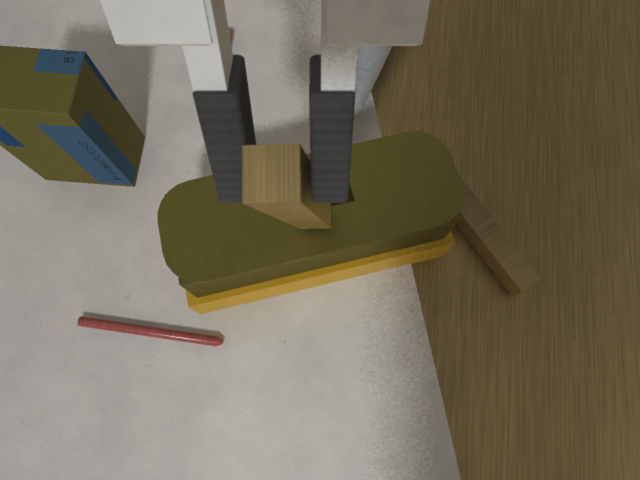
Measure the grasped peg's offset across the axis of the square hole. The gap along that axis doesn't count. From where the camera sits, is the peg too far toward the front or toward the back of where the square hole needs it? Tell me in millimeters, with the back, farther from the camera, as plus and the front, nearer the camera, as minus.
-12.2 mm
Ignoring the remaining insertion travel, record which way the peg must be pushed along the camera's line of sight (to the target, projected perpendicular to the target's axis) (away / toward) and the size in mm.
Away, 12.2 mm
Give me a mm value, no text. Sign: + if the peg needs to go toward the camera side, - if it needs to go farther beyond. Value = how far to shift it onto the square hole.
-12.2
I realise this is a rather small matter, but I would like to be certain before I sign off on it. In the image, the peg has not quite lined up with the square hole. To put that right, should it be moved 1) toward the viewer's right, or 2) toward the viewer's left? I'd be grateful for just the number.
1
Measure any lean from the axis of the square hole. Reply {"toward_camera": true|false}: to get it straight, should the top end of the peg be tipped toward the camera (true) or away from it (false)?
{"toward_camera": false}
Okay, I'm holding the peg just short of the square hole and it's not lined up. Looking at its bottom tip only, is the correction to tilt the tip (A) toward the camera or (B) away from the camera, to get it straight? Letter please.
A
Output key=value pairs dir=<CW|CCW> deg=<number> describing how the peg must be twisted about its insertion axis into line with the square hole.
dir=CCW deg=14
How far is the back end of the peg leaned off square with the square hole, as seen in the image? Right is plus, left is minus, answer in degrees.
-5°
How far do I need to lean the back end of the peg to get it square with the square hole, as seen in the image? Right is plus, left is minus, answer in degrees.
5°
